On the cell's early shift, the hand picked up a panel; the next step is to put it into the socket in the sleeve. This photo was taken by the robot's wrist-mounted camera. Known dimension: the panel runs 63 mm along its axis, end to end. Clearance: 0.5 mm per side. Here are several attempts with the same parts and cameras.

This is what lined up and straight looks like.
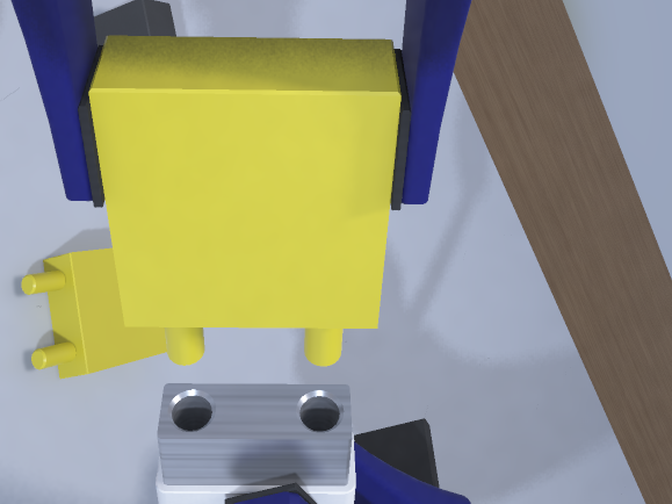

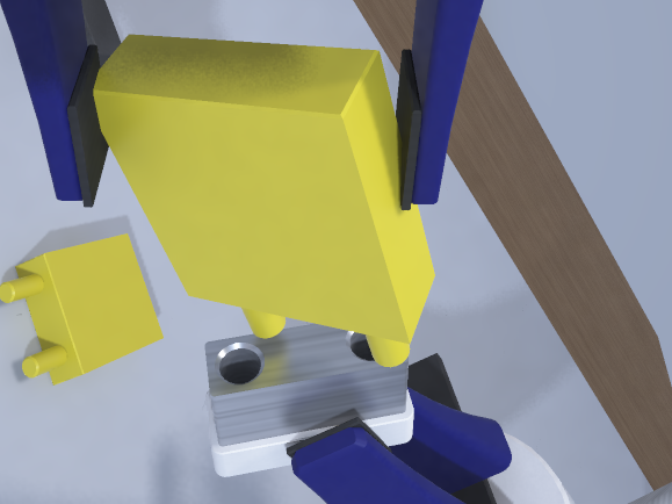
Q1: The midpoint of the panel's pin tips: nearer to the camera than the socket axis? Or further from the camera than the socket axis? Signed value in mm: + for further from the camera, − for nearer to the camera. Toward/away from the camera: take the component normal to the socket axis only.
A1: -1

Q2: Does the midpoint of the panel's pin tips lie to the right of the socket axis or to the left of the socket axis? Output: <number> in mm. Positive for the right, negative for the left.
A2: 4

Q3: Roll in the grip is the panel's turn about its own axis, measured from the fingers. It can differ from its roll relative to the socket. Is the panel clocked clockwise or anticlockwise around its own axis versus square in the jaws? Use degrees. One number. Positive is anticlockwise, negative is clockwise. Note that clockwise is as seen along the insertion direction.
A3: -24

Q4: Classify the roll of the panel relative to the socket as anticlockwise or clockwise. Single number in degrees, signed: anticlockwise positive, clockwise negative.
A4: -34

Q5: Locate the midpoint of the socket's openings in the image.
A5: (305, 351)

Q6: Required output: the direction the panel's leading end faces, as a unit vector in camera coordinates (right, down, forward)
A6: [0.24, 0.75, 0.61]

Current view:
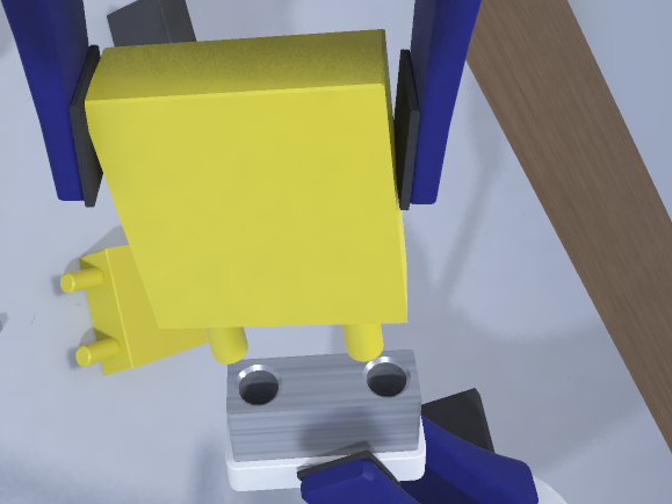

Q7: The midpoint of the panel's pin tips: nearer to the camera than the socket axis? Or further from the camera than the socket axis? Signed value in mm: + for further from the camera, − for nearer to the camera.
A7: -2

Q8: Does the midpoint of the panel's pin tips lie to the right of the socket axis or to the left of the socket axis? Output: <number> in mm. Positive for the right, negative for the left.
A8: -4

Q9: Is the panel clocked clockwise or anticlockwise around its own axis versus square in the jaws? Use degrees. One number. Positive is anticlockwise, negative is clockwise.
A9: -4

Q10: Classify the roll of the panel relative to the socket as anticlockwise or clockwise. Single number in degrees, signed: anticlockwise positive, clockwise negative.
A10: -7

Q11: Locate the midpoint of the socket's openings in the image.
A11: (322, 380)

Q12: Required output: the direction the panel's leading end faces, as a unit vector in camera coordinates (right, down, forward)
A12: [0.13, 0.79, 0.60]

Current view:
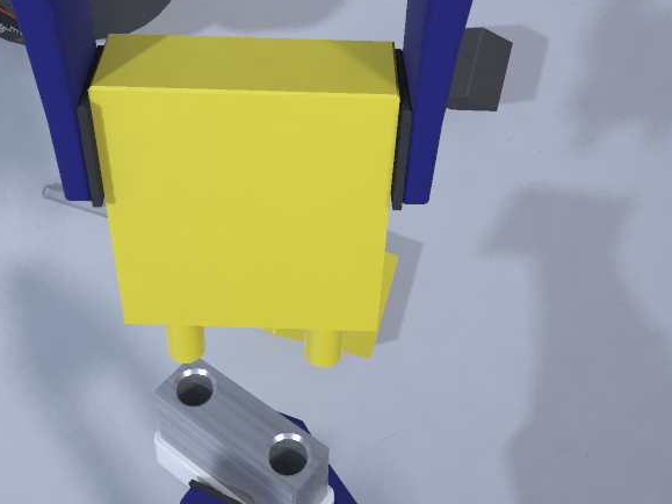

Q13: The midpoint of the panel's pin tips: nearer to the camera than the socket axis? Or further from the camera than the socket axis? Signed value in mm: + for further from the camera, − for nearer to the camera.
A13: -4

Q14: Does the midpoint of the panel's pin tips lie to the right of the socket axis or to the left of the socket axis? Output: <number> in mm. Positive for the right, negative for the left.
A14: 3

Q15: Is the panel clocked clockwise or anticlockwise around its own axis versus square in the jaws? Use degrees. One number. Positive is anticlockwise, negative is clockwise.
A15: -2

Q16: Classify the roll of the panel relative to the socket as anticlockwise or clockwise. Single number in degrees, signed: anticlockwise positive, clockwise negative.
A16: 36

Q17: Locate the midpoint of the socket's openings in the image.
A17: (239, 419)

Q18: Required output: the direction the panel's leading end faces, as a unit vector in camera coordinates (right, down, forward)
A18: [-0.02, 0.80, 0.59]

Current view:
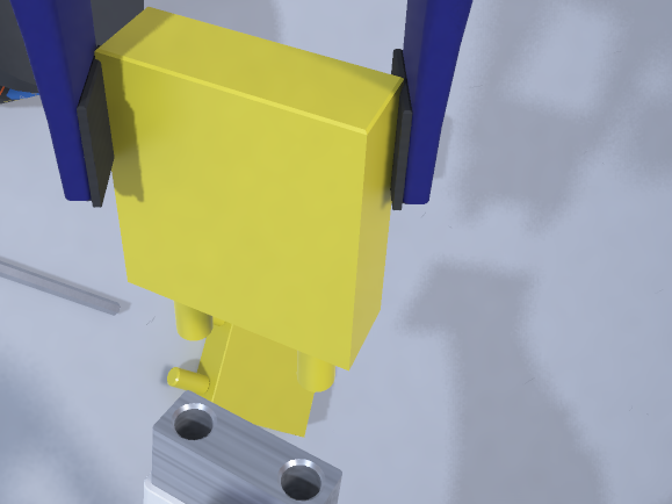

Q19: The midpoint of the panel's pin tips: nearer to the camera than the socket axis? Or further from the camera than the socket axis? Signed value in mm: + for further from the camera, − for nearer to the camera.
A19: 0

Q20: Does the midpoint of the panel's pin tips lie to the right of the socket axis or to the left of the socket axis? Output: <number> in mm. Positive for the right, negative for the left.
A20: 0

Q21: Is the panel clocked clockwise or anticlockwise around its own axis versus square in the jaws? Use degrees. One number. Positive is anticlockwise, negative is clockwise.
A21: -26

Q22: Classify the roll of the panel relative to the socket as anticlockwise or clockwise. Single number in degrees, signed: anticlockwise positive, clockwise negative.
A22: 4

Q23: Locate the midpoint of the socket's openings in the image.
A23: (246, 449)

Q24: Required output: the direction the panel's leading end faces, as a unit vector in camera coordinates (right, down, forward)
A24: [-0.02, 0.81, 0.59]

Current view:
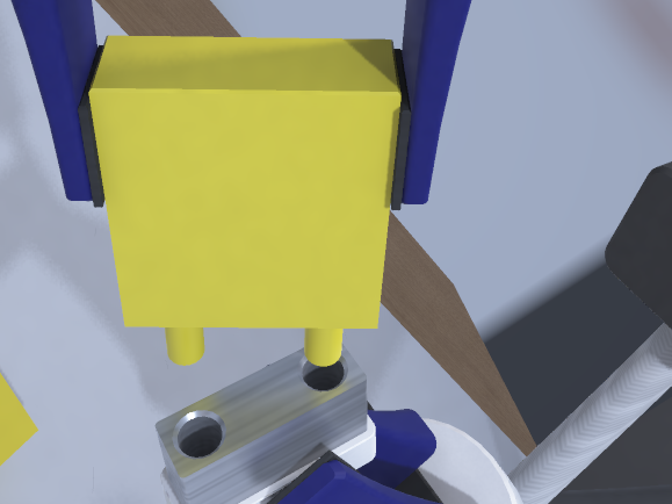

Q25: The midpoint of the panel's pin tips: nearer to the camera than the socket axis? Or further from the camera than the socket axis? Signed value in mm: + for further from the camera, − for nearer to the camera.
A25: 7

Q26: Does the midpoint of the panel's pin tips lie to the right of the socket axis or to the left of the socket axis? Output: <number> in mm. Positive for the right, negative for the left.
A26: 0

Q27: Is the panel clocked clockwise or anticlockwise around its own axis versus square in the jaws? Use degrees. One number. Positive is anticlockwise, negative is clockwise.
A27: 0

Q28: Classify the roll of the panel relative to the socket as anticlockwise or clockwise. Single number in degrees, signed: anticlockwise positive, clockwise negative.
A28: -29

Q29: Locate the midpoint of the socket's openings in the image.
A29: (262, 400)

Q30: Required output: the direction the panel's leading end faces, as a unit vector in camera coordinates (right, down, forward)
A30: [-0.02, 0.81, 0.59]

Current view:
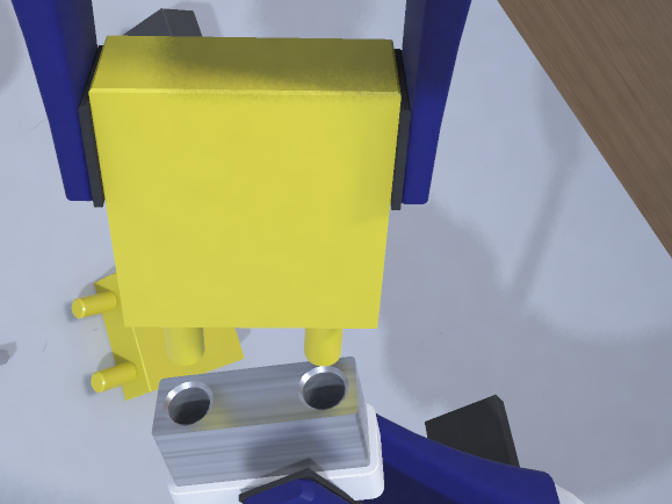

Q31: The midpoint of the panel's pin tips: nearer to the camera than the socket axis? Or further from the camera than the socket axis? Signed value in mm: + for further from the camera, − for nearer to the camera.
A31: 5

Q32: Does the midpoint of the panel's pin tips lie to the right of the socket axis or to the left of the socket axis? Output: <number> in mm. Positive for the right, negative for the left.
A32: 2

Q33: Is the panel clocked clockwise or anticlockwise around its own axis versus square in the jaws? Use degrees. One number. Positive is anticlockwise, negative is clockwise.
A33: 0

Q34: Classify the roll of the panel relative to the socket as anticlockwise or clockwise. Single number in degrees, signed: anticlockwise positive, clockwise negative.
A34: 0

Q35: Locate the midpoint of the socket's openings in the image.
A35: (255, 395)

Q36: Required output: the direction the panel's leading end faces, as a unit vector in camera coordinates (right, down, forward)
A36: [-0.02, 0.81, 0.59]

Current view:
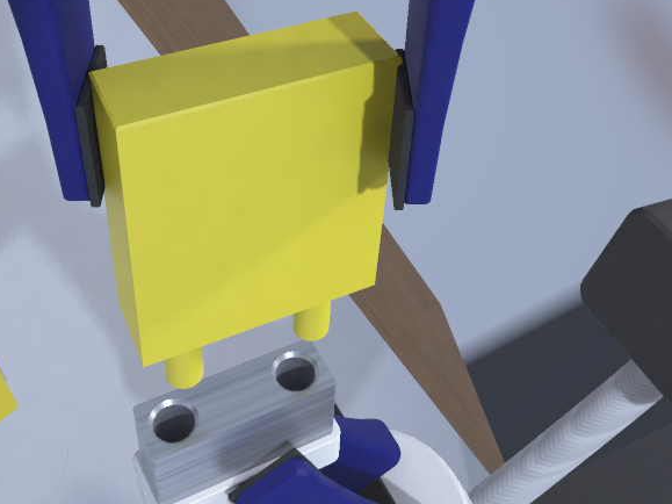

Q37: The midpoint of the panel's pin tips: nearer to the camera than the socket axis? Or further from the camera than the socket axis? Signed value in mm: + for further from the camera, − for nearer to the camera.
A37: 1

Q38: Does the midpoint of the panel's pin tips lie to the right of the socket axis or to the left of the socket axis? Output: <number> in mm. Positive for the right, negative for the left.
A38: 3

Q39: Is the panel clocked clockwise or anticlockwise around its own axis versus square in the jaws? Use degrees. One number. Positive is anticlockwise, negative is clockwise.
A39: 25

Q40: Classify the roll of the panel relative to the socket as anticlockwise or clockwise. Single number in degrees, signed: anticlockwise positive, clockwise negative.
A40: -1

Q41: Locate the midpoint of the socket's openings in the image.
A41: (236, 395)

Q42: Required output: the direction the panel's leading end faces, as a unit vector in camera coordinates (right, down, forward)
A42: [-0.04, 0.80, 0.60]
